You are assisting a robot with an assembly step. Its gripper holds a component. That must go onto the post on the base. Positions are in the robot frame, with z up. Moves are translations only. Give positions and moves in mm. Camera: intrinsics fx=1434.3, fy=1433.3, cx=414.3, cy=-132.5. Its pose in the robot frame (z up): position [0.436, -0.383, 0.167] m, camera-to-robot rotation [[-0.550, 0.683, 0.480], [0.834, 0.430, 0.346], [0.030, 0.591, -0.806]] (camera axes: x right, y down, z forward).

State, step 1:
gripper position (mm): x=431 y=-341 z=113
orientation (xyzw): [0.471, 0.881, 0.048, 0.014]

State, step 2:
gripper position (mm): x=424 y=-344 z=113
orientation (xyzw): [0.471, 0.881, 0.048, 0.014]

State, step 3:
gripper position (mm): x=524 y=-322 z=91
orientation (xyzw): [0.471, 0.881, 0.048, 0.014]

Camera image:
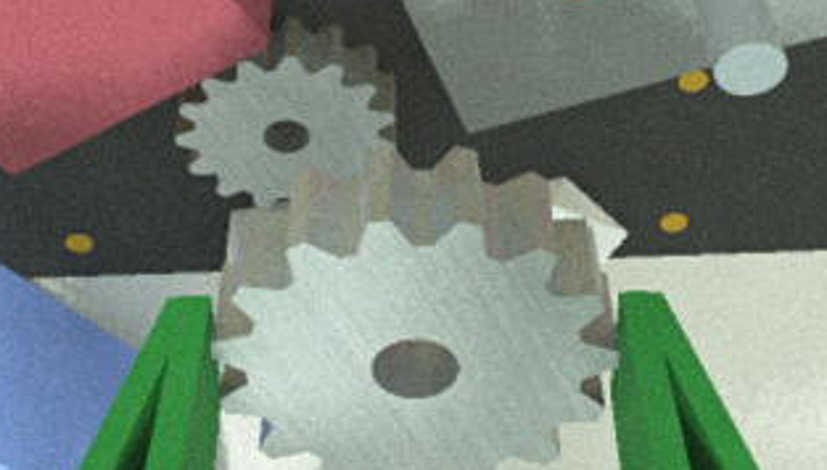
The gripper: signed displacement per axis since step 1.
x=93 y=19 z=-22
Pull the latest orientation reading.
[0.471, 0.881, 0.048, 0.014]
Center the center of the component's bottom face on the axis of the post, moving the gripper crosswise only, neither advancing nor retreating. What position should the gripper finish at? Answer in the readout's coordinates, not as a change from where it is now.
x=501 y=-296 z=91
